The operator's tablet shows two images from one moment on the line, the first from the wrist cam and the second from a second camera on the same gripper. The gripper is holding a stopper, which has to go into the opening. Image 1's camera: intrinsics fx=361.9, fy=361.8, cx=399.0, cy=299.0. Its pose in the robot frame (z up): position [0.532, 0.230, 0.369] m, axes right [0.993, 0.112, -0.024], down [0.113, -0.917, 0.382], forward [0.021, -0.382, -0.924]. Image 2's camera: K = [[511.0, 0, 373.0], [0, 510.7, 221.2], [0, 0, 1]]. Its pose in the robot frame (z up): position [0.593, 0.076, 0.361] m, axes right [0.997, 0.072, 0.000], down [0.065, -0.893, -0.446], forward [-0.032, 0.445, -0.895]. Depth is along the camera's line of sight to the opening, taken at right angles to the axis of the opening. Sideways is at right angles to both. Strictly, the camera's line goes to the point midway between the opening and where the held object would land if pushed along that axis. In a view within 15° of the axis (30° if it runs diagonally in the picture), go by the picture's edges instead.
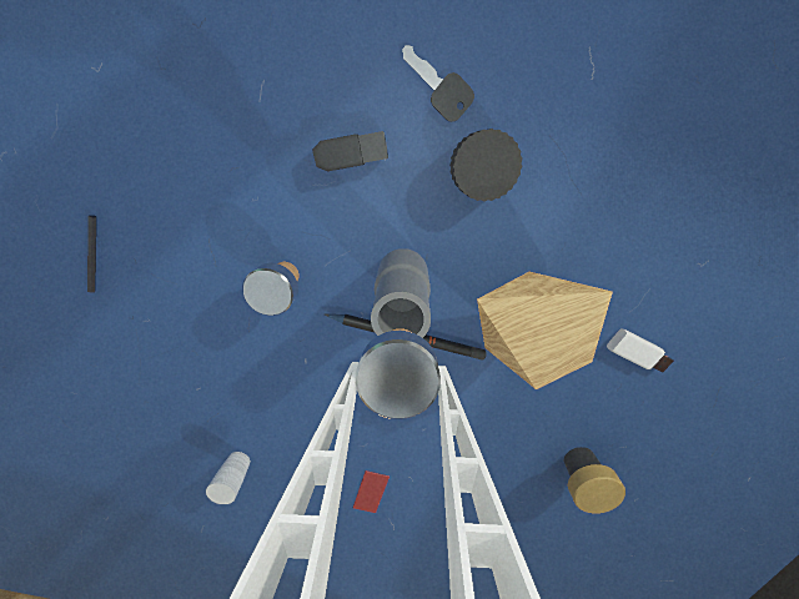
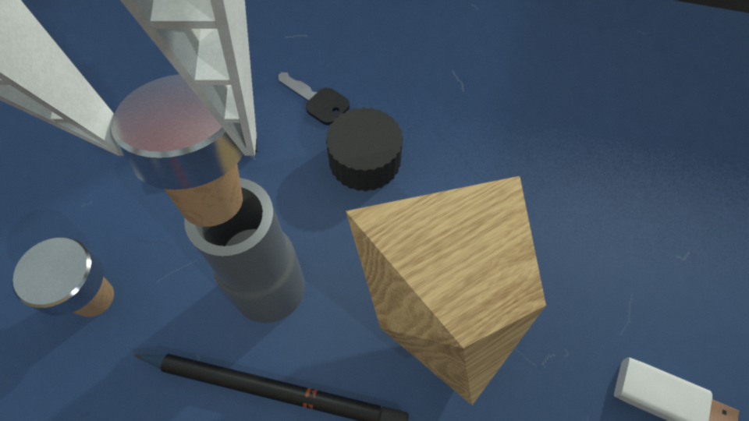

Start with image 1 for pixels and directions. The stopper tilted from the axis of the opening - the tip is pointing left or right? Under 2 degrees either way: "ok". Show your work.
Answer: Tip at x=400, y=348
30 mm back along its center line: x=398, y=374
If it were straight, that would be at x=398, y=388
The difference has a component of 0.9 px left
At about 2.65 px/mm, that's 0.9 / 2.65 = 0.3 mm
Its rear end leans asin(0.3 / 30) = 1° that way, so its tip points right
Final answer: ok
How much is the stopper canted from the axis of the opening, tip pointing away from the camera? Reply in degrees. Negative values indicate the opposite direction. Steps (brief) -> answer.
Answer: If it were straight, the stopper would be seen about 30° from end-on
It's seen about 19° from end-on
Its rear end leans 30 - 19 = 11° closer to the camera, so its tip points farther from the camera
Final answer: 11
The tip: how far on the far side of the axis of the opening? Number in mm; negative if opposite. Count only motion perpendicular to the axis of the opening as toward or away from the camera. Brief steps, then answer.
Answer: Image 1: tip at x=400, y=348, opening at x=400, y=319
Image 2: tip at x=212, y=202, opening at x=228, y=215
Let g be the gap along the axis, d the offset away from image 1's camera, and s the offset to the right in image 1
s ≈ 0.3 mm
In image 1 it looks 12.9 mm out along the axis: 0.43 g + 0.9 d = 12.9
In image 2 it looks 5.8 mm out along the axis: 0.52 g - 0.73 d - 0.45 s = 5.8
Solving: g = 18.9 mm, d = 5.3 mm
Final answer: 5.3
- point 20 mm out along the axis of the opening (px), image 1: x=399, y=339
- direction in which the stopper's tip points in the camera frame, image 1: [0.03, -0.20, 0.98]
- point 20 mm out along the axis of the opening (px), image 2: x=212, y=185
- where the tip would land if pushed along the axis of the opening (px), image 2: x=228, y=229
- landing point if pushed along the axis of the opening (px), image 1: x=401, y=329
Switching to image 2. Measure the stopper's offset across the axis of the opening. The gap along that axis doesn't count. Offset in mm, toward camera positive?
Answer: 4.6 mm
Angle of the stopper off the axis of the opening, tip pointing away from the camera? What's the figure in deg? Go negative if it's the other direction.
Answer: -9
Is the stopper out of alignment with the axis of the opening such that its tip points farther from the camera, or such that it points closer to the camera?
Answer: closer
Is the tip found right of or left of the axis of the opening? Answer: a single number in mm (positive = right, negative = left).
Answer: -2.5
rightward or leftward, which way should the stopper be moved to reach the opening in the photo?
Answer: rightward
